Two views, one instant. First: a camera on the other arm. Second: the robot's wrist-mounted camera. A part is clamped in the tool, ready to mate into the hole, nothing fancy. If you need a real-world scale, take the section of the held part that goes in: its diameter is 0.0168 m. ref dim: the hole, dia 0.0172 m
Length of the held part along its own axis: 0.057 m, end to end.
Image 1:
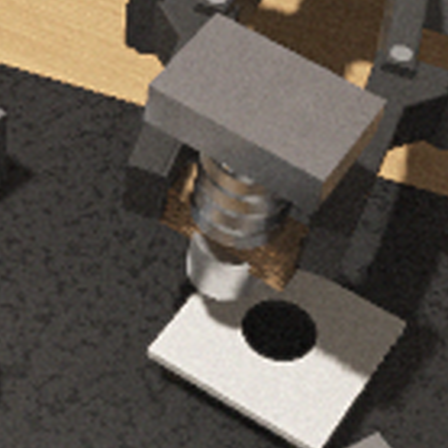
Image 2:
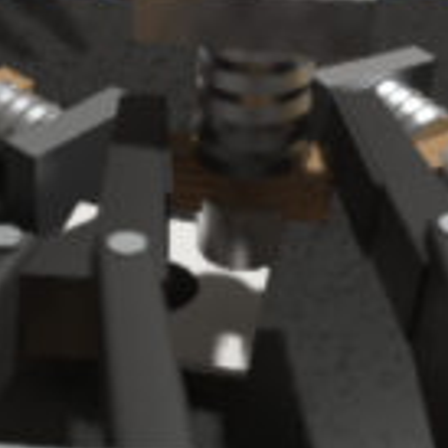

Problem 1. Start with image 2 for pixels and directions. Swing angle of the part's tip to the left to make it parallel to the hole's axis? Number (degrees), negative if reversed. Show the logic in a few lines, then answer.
Tip at (241,246)
30 mm back along its center line: (252,113)
If it were straight, that would be at (255,116)
The difference has a component of 3.5 px to the left
At about 5.84 px/mm, that's 3.5 / 5.84 = 0.6 mm
Its top leans asin(0.6 / 30) = 1° that way, so its tip points to the right
=> +1
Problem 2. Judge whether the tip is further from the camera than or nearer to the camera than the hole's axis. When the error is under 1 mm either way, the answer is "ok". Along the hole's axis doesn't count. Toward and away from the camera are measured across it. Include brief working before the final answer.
Image 2: tip at (241,246), hole at (154,284)
Image 1: tip at (223,269), hole at (279,330)
Let g be the gap along the axis, d the offset away from image 2's camera, and s the offset to the right in image 2
s ≈ 15.6 mm
In image 2 it looks 8.0 mm out along the axis: 0.73 g + 0.68 d - 0.04 s = 8.0
In image 1 it looks 9.3 mm out along the axis: 0.59 g - 0.8 d + 0.12 s = 9.3
Solving: g = 12.1 mm, d = -0.3 mm
=> ok
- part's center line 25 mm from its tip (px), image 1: (241,199)
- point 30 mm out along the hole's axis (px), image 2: (161,166)
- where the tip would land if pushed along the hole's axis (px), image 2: (235,290)
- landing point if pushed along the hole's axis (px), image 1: (216,301)
